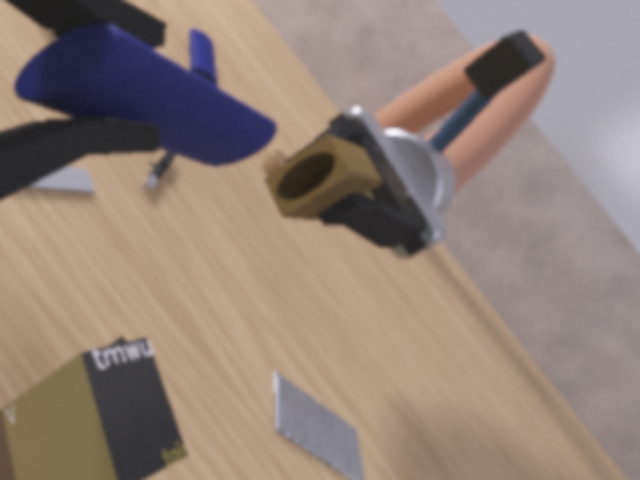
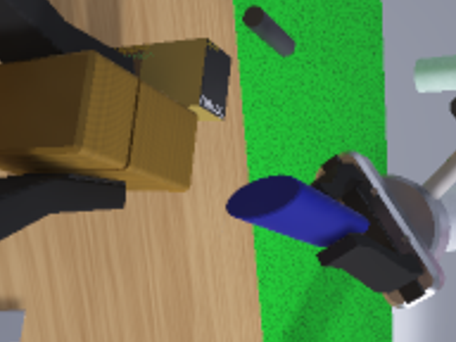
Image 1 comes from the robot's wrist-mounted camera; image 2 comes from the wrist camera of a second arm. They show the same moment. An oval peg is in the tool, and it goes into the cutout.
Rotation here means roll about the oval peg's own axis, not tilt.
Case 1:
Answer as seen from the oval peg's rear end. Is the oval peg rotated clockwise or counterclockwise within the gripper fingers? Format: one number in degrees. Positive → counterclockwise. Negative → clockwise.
18.5

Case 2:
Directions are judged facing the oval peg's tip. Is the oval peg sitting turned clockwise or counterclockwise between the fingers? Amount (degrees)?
18.5 degrees clockwise

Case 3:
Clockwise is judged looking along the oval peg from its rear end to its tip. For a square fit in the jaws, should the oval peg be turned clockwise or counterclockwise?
clockwise

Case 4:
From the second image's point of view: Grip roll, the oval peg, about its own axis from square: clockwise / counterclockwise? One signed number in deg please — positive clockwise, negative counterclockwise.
18.5
